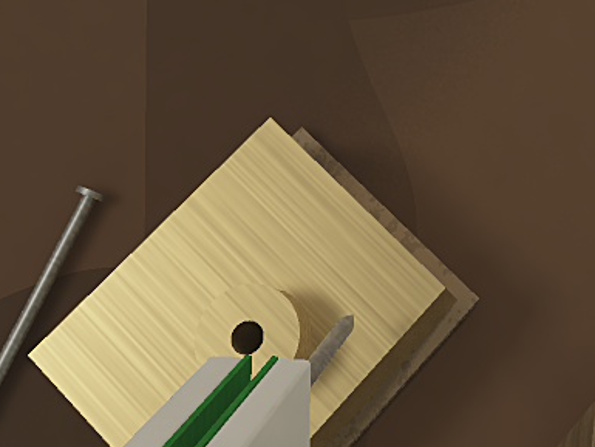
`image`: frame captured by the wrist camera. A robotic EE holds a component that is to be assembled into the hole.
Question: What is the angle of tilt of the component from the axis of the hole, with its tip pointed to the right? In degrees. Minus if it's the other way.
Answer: +6
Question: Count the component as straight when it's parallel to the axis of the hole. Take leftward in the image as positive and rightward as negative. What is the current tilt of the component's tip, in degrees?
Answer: -6°
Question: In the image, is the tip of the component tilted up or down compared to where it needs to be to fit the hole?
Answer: up
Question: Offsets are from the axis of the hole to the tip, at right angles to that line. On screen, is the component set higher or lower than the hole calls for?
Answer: higher
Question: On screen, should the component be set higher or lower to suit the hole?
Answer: lower
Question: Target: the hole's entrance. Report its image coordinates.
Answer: (247, 337)
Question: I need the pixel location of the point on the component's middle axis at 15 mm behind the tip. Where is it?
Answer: (319, 359)
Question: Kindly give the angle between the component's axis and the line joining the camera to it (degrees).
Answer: 25°
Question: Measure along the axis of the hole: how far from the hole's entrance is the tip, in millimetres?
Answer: Unclear from nearly end-on: roughly 0 to 11 mm. A look from the side would settle it.
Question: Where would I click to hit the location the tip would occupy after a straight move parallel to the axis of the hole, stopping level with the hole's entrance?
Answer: (352, 315)
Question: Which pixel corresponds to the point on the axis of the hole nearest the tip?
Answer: (246, 337)
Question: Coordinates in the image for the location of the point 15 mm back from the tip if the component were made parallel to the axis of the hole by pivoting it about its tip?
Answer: (334, 308)
